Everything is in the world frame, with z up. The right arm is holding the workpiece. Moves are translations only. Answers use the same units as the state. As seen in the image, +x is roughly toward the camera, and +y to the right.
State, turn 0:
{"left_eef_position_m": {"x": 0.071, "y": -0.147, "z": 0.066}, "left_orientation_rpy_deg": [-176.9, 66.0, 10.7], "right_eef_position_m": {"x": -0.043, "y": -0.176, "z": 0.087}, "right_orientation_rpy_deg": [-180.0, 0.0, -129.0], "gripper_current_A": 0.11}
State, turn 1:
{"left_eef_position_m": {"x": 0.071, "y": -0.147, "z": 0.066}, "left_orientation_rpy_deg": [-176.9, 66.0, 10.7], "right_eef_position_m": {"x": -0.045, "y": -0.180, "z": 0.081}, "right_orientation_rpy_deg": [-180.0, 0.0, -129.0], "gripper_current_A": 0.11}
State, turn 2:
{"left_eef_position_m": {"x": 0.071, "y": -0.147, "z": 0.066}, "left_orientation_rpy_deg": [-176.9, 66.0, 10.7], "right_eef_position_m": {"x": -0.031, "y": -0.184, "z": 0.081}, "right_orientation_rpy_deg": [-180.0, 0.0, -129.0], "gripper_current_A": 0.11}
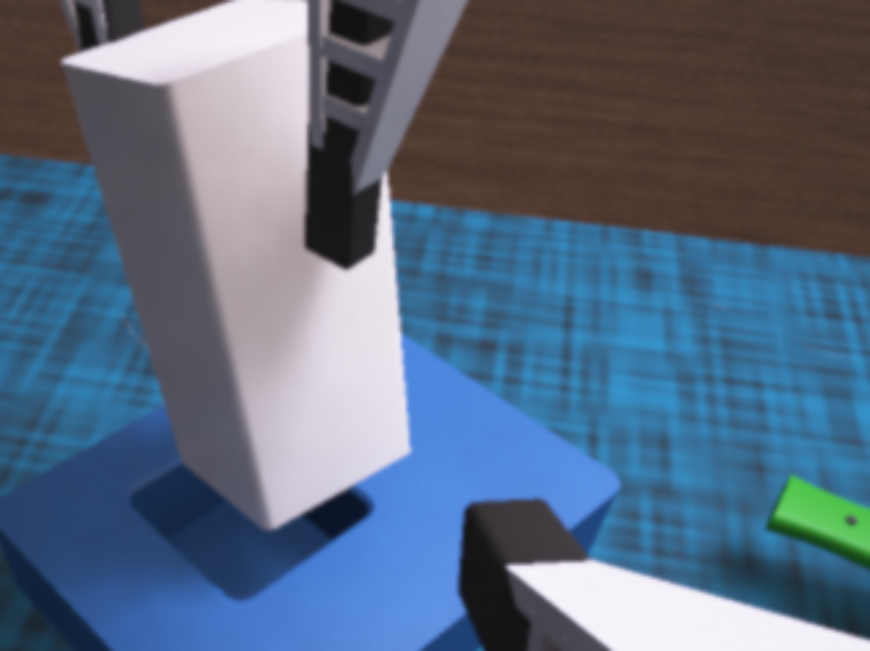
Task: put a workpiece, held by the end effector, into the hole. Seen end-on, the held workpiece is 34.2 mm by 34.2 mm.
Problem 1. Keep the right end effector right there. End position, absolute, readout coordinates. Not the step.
{"x": -0.031, "y": -0.184, "z": 0.081}

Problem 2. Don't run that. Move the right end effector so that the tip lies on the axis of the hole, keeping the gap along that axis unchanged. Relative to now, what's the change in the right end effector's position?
{"x": 0.004, "y": -0.008, "z": 0.000}
